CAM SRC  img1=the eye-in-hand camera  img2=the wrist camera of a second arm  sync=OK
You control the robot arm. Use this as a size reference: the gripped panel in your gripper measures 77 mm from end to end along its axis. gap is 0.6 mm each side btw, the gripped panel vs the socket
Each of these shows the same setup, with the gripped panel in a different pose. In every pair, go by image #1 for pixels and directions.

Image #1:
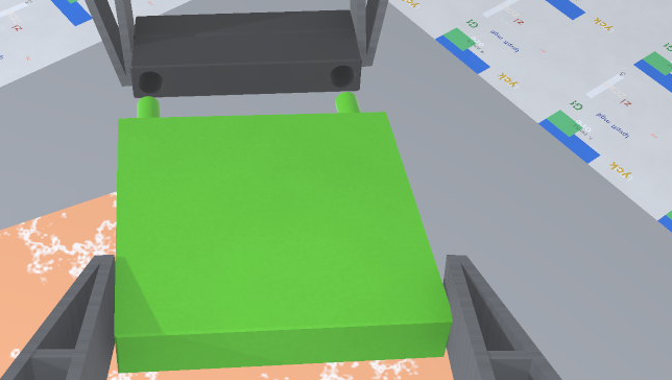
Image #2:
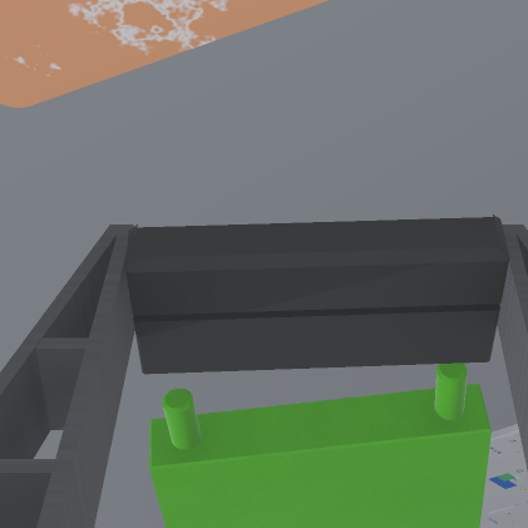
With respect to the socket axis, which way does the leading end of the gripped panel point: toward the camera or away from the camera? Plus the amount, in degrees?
Toward, 1 degree
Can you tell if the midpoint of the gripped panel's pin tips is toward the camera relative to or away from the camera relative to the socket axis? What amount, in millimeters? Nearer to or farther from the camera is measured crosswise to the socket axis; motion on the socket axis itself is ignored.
0 mm
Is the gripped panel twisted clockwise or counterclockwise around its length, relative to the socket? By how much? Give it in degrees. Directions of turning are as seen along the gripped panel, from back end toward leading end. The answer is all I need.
Clockwise, 3 degrees
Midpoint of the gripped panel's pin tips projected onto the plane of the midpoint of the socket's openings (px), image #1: [246, 79]

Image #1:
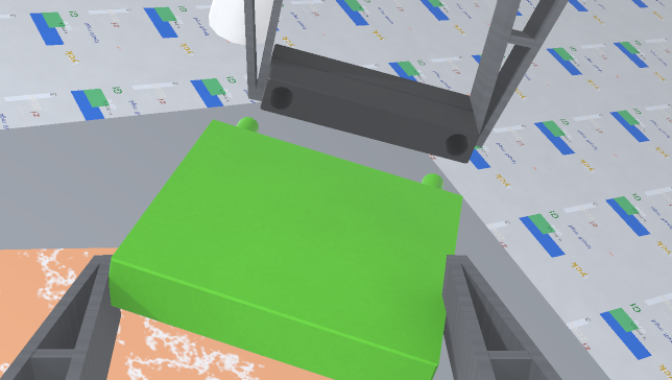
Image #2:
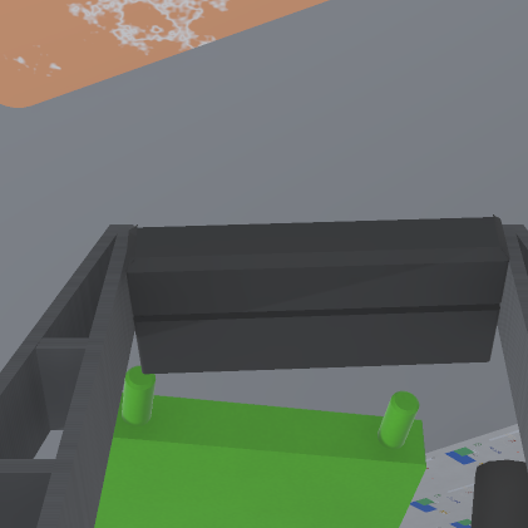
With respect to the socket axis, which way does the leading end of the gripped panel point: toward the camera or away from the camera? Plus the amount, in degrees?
Away, 2 degrees
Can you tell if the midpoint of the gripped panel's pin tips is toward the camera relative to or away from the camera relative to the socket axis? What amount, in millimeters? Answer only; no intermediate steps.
Away, 1 mm
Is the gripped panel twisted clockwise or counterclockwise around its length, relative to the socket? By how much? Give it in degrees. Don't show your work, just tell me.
Counterclockwise, 2 degrees
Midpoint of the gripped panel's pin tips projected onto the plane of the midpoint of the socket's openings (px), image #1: [340, 126]

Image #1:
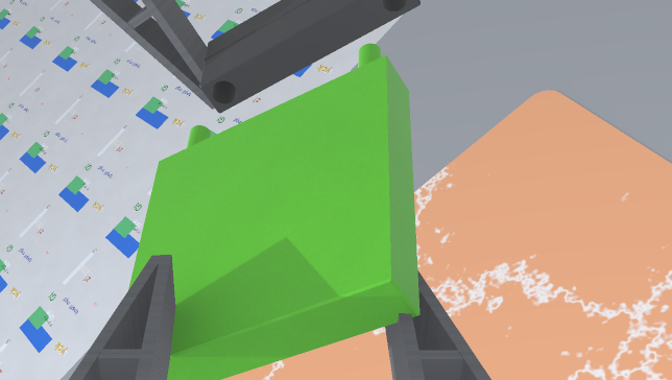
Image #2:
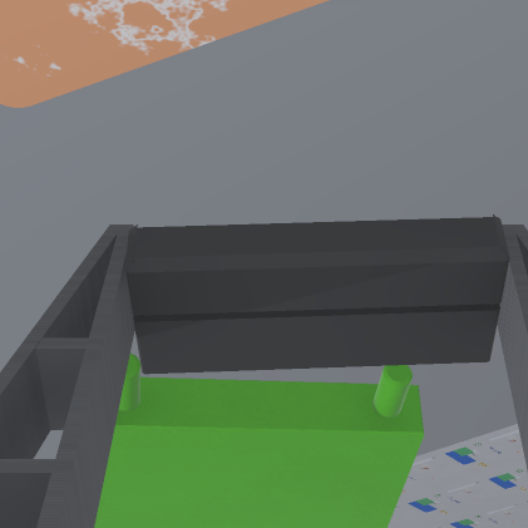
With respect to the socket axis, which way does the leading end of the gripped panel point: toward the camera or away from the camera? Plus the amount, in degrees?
Toward, 8 degrees
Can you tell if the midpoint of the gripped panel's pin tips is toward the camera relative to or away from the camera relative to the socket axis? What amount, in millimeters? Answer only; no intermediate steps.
Away, 8 mm
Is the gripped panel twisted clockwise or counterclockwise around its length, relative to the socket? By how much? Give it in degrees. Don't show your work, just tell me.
0 degrees
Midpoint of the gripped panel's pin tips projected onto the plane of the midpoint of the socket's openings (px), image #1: [282, 75]

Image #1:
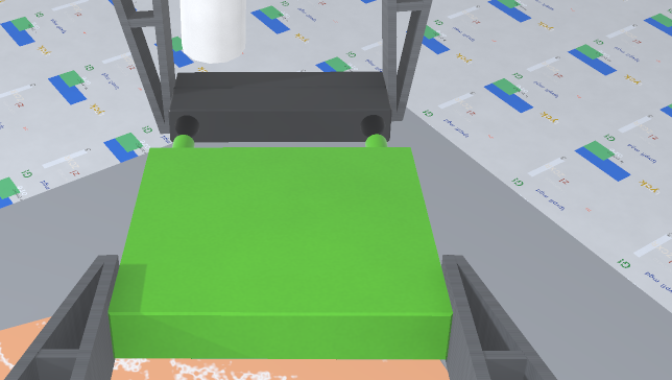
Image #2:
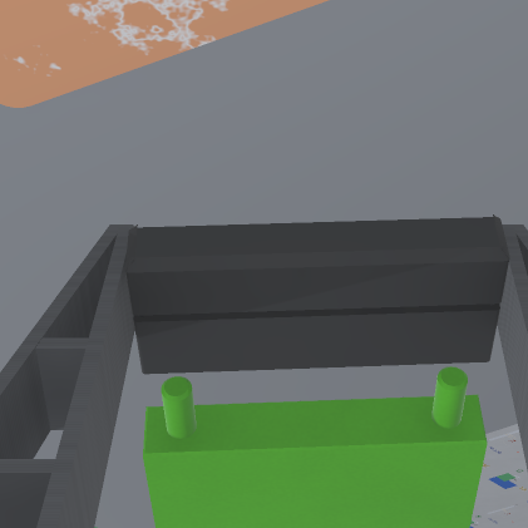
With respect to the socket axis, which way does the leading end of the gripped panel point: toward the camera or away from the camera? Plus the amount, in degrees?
0 degrees
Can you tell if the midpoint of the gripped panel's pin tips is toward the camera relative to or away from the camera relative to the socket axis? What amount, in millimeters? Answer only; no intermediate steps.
0 mm
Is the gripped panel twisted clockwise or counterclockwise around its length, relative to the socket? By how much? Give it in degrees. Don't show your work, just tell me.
0 degrees
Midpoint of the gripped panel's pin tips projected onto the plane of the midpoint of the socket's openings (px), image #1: [279, 126]

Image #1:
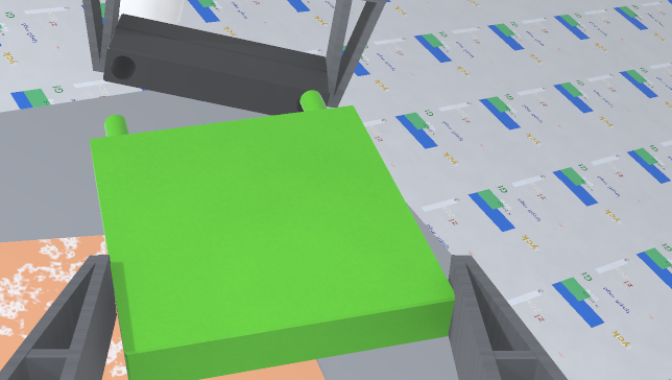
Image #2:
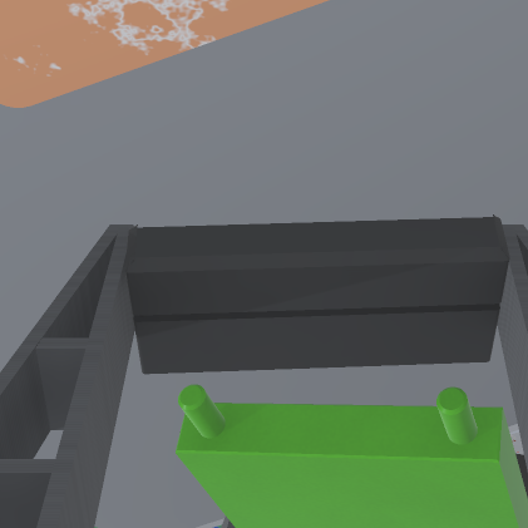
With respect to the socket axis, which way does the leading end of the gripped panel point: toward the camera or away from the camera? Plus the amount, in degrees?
Toward, 7 degrees
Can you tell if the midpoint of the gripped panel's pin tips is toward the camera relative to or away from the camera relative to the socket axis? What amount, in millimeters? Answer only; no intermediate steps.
0 mm
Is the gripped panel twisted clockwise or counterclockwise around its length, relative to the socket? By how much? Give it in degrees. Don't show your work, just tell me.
Counterclockwise, 13 degrees
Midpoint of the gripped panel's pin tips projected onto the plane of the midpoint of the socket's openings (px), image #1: [217, 87]
